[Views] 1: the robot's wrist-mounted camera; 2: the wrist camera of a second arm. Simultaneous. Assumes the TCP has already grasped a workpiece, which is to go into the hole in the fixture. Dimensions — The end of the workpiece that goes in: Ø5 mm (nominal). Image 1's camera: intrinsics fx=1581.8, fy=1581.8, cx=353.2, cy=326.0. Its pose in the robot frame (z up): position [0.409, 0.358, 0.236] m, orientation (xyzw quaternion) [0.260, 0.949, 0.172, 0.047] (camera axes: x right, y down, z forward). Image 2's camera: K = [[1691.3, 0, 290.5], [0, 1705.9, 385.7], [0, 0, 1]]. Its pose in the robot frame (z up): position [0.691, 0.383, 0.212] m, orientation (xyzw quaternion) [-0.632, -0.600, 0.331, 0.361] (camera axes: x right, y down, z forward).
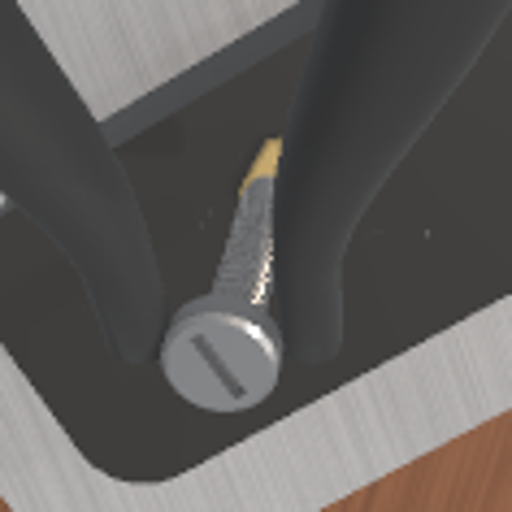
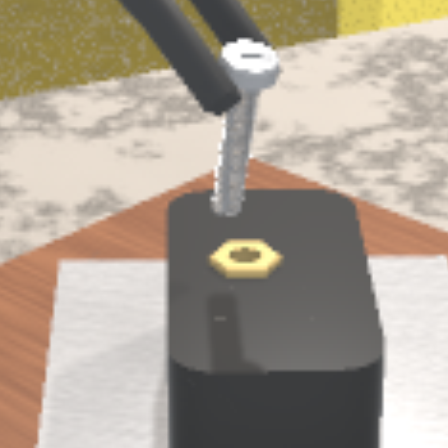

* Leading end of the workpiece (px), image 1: (269, 196)
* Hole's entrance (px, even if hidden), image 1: (299, 193)
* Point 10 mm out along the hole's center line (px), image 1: (296, 222)
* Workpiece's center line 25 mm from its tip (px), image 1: (226, 340)
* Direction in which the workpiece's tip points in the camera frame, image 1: [0.10, -0.54, 0.84]
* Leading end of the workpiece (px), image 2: (226, 208)
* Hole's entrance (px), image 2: (245, 255)
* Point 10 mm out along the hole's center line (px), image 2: (245, 201)
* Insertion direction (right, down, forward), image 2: [-0.01, 0.85, 0.52]
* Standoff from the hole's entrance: 9.2 mm
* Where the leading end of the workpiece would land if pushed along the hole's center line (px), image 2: (226, 258)
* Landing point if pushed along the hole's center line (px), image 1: (274, 171)
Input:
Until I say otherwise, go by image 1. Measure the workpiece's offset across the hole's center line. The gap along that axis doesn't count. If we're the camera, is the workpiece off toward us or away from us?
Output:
toward us
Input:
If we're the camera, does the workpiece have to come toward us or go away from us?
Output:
away from us
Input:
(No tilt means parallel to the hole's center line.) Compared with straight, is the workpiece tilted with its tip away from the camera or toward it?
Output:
It's tilted with its tip toward the camera.
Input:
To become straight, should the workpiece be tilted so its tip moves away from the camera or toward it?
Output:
It should be tilted so its tip moves away from the camera.
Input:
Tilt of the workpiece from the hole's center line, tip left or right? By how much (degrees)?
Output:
Right, 3.6°
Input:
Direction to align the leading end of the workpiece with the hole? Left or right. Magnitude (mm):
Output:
Right, 2.8 mm
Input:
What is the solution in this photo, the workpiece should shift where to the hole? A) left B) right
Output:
B
